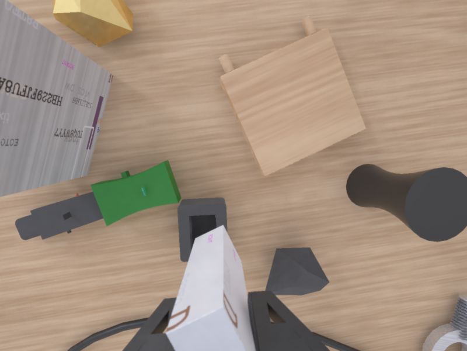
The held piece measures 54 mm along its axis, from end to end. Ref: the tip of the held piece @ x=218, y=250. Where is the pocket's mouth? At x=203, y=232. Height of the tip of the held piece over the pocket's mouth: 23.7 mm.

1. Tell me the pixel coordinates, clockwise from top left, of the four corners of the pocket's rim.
x=188, y=216, x=215, y=214, x=217, y=249, x=190, y=251

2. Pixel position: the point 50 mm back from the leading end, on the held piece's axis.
x=214, y=343

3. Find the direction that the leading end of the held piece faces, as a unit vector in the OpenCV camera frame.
[-0.04, -0.10, 0.99]

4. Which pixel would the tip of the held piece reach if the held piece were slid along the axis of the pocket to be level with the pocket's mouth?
x=217, y=230

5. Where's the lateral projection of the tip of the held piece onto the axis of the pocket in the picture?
x=201, y=252

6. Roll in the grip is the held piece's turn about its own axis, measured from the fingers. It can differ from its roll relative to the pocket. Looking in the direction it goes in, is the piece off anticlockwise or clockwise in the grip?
anticlockwise

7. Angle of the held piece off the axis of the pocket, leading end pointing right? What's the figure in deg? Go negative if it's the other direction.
2.5

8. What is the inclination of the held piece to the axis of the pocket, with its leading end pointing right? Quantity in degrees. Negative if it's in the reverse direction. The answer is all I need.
2.5

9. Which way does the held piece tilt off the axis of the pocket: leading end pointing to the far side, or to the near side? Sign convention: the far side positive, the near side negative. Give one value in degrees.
0.6

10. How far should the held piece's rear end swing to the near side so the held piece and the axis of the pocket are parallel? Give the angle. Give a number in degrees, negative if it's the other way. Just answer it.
-0.6

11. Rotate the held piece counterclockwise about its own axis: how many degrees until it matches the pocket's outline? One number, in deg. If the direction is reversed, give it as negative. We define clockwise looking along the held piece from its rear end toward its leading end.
-23.7

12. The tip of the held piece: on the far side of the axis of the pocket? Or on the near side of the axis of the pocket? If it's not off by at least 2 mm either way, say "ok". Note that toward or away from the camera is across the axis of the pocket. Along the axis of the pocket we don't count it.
ok
